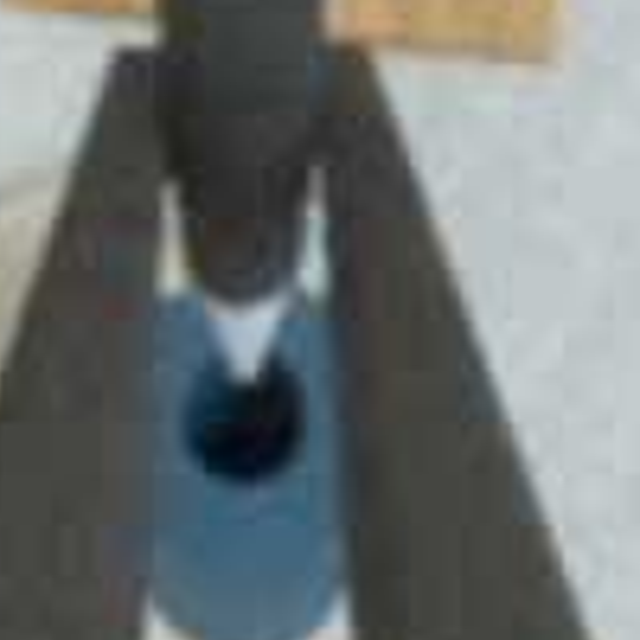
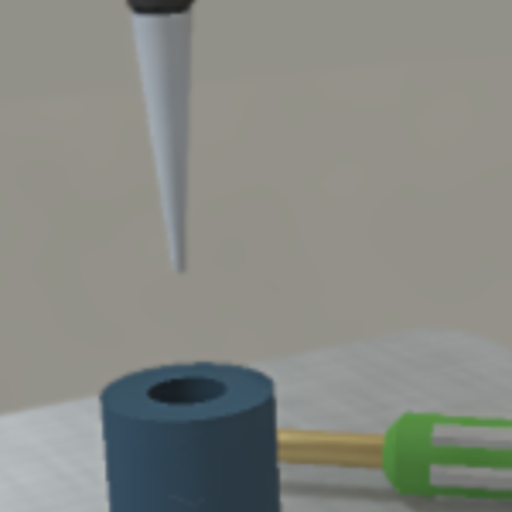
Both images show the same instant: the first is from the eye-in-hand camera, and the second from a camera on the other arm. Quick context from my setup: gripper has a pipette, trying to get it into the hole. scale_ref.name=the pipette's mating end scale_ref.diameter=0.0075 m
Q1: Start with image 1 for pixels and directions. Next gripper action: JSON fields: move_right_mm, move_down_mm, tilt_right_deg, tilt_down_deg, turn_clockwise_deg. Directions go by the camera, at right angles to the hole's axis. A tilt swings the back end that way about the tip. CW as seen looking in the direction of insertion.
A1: {"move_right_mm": 0.0, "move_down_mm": 0.0, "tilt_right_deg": 0, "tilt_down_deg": 0, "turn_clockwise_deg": 0}
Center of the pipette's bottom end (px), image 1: (244, 368)
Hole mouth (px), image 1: (244, 416)
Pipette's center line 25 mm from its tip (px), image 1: (243, 278)
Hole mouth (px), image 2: (187, 390)
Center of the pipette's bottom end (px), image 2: (179, 271)
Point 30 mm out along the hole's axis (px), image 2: (172, 164)
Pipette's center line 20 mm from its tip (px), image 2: (168, 115)
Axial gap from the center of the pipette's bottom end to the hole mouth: 16.1 mm
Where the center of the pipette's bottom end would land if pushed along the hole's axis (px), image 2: (187, 390)
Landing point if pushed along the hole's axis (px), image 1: (244, 416)
